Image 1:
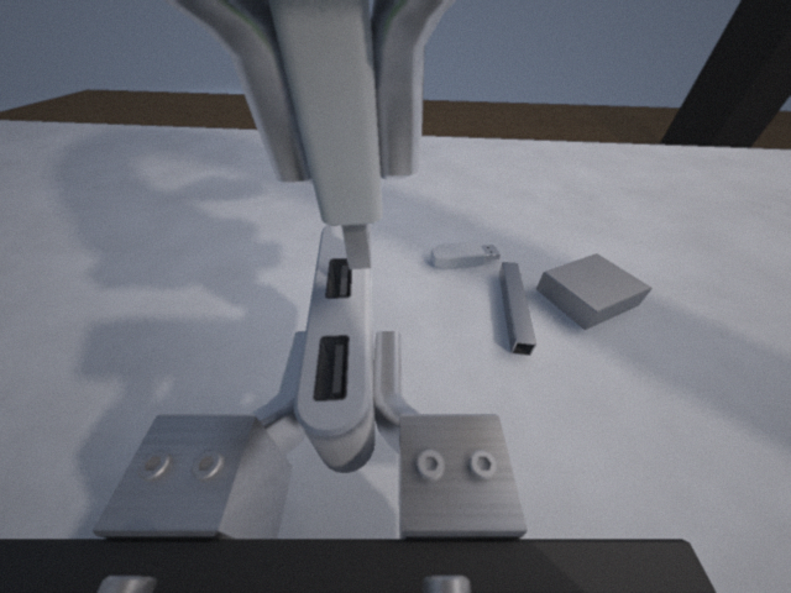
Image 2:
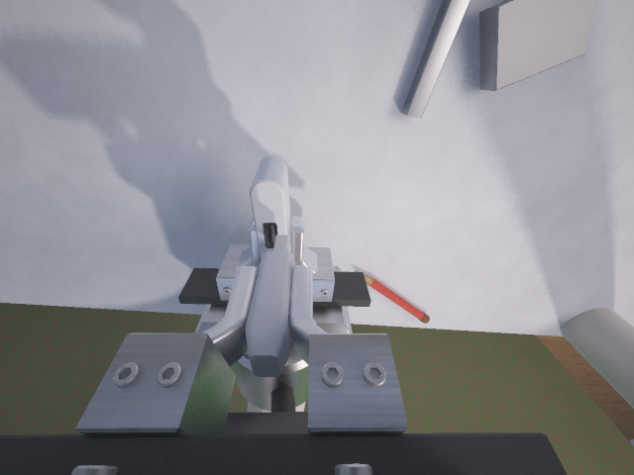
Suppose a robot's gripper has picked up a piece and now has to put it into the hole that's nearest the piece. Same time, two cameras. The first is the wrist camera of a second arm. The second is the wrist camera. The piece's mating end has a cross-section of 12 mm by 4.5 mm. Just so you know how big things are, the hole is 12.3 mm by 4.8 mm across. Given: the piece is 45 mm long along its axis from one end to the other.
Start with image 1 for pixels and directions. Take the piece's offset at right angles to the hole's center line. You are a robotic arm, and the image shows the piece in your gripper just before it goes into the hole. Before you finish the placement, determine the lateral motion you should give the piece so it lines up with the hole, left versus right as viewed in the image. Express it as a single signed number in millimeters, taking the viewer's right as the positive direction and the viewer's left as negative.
-5.4 mm
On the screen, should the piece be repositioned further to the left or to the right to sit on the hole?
It should be repositioned further to the left.
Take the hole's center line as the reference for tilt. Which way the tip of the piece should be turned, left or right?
It should be turned to the left.
